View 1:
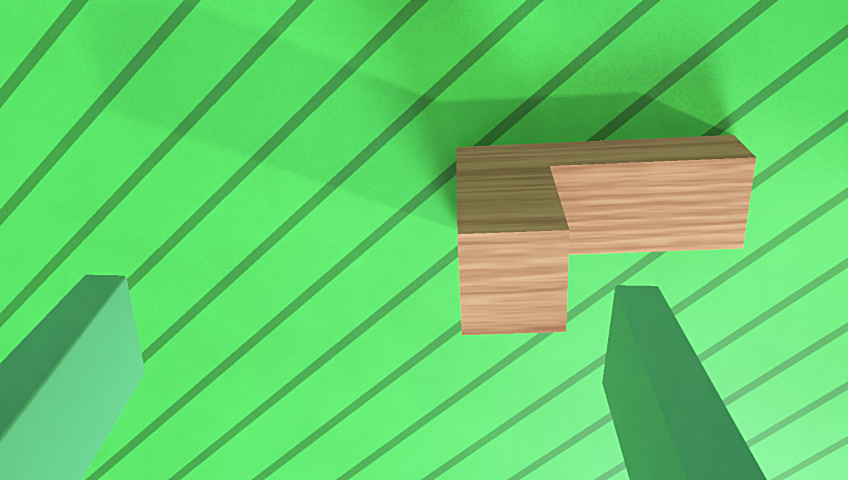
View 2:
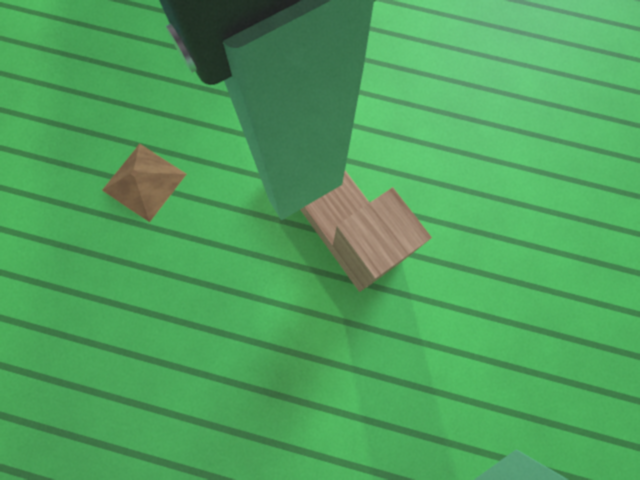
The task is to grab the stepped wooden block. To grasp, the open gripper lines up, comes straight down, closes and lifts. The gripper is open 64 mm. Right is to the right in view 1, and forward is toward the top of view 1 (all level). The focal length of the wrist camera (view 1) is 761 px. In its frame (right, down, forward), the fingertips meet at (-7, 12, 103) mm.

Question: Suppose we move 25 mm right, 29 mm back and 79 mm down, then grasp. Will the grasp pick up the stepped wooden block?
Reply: Yes.
